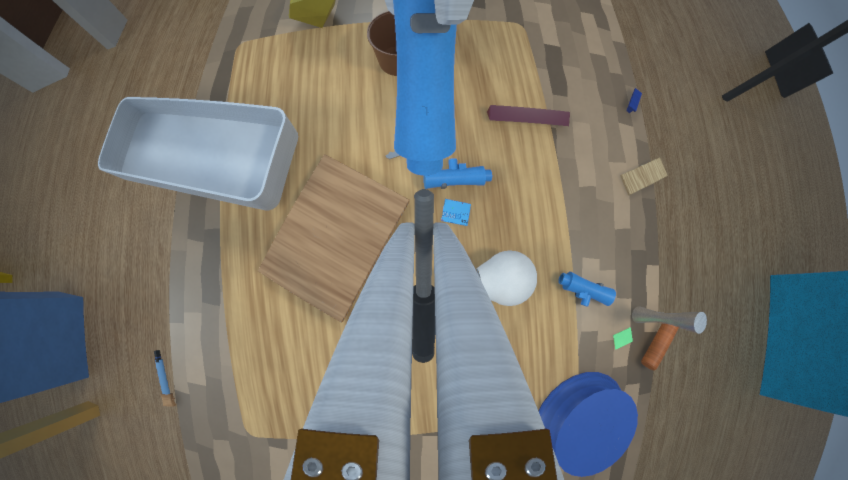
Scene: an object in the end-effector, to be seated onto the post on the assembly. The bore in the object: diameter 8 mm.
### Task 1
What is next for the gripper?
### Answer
It's lined up and straight, so slide it straight on.
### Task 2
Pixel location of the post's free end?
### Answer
(424, 192)
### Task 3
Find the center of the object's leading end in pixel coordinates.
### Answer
(424, 166)
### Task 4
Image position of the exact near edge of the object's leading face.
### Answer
(424, 176)
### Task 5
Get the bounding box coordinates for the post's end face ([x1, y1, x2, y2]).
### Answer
[417, 189, 430, 196]
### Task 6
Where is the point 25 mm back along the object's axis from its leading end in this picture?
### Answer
(425, 98)
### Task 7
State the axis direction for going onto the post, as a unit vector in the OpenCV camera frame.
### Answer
[0.00, 0.71, 0.70]
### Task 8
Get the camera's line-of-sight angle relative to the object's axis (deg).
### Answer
58 degrees
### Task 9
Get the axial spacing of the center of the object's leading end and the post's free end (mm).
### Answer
11.5 mm
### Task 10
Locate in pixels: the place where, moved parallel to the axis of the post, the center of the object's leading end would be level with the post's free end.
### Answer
(424, 192)
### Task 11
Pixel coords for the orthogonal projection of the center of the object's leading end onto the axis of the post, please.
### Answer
(424, 166)
